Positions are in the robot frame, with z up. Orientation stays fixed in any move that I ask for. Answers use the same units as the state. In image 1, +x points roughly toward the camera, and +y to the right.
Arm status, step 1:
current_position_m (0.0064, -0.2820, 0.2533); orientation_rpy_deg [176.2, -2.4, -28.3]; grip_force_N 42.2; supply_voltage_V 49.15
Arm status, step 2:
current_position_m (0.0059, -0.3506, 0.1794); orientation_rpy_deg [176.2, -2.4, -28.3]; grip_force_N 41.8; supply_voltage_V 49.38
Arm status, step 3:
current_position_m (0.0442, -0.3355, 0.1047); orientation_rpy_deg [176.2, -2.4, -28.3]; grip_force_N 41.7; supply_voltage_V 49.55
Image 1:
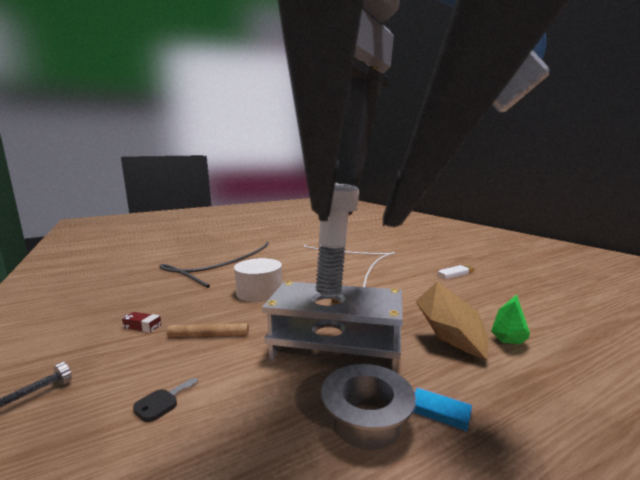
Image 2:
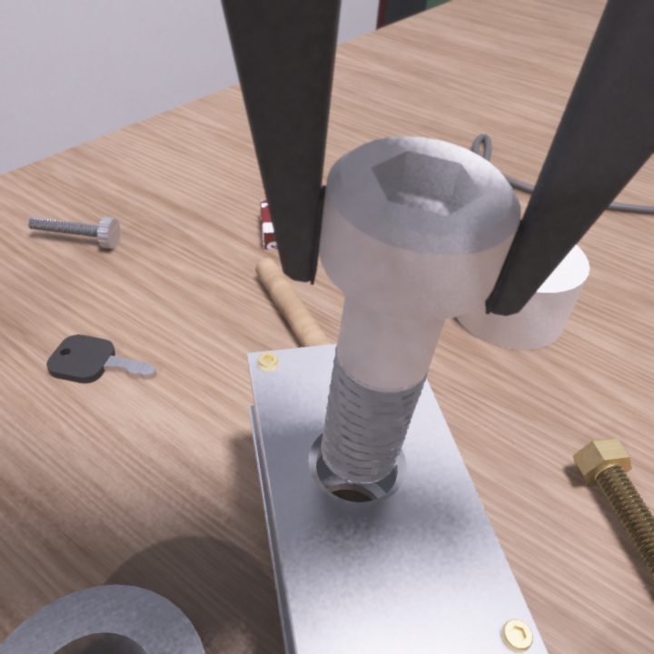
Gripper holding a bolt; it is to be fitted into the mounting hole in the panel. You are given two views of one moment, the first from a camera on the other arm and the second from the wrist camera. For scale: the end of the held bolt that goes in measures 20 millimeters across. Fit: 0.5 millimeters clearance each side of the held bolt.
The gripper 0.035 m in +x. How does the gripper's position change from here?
(0.0350, 0.0000, 0.0000)
